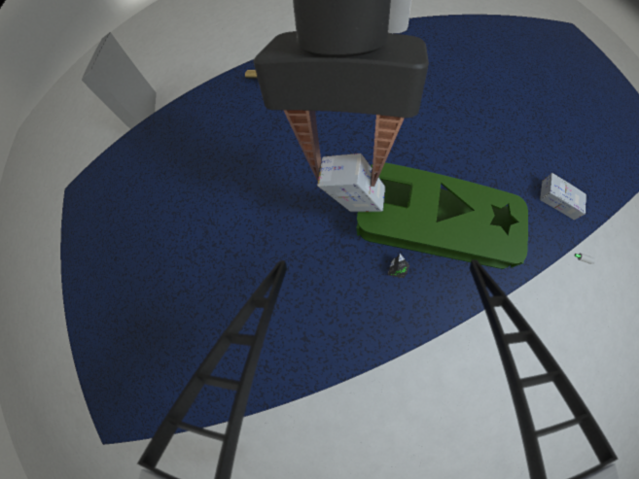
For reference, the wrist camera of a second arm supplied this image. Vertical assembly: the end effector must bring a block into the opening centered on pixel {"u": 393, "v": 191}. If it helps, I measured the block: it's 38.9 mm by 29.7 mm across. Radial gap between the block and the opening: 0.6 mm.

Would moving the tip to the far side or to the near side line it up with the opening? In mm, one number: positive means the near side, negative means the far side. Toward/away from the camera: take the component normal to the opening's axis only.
-17.7

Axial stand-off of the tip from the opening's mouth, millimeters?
Unclear from this far: probably 0 to 18 mm. A closer look would settle it.

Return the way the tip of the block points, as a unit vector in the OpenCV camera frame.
[0.33, 0.18, 0.93]

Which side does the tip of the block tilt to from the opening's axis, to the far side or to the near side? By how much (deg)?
6° to the far side

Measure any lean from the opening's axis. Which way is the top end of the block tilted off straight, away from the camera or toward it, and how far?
Toward the camera, 6 degrees

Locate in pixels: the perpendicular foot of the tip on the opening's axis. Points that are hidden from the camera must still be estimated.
[393, 188]

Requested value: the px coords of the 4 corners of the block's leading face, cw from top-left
[353, 187], [384, 186], [382, 210], [350, 211]

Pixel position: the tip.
[367, 198]

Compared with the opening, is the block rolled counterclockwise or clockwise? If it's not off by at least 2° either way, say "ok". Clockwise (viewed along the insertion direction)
counterclockwise

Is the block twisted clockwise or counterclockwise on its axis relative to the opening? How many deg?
5° counterclockwise

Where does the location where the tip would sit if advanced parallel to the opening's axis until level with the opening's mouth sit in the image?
[367, 202]

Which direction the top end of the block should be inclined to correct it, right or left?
It should be inclined to the right.

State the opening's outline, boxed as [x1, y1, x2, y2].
[373, 177, 411, 207]

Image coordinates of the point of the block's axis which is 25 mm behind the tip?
[359, 190]

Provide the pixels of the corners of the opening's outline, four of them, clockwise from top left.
[378, 177], [411, 183], [407, 207], [373, 200]
